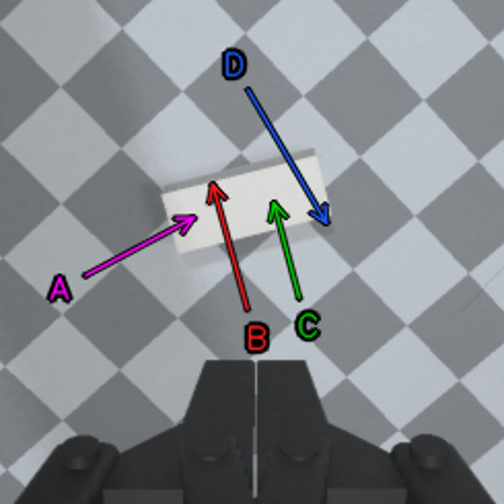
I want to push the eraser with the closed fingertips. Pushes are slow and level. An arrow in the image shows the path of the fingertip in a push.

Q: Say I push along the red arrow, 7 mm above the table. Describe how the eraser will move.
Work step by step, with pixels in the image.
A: The push goes from [247, 309] to [212, 184].
In the image, it goes mostly up.
The center of mass is at [246, 200].
The push's line passes left of the center of mass.
Pushing up, left of the center of mass, turns it clockwise.
Answer: It slides, and turns clockwise by about 40° (seen from above).
